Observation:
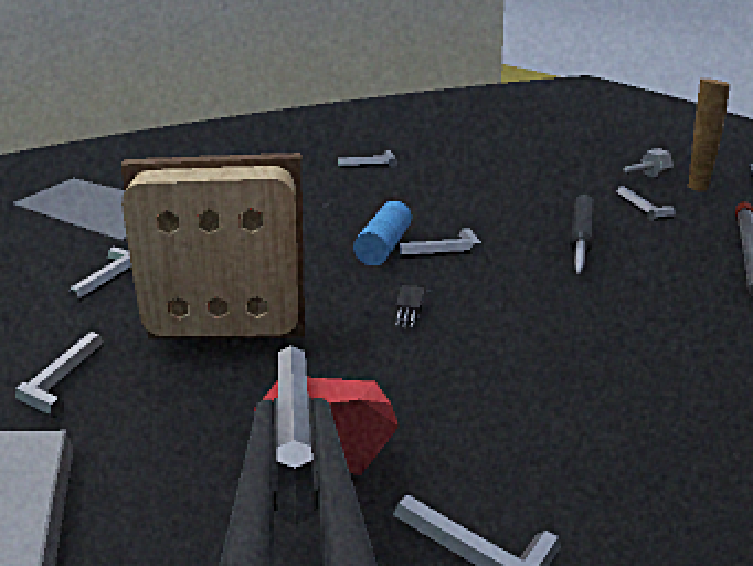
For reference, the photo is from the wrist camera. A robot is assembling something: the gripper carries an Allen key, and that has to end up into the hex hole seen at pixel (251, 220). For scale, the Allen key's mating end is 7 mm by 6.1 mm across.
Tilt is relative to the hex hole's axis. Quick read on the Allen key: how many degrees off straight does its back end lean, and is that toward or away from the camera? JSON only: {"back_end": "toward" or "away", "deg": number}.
{"back_end": "toward", "deg": 3}
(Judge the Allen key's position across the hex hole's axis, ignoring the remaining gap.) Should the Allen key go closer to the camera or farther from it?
Closer
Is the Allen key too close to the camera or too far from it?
Too far
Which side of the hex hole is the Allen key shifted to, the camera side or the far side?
The far side, 11.5 mm.
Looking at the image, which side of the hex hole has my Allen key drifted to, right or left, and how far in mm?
Right, 11.8 mm
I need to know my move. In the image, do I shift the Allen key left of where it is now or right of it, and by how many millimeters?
Left of it, 11.8 mm
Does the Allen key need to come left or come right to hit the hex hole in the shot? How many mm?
Left, 11.8 mm
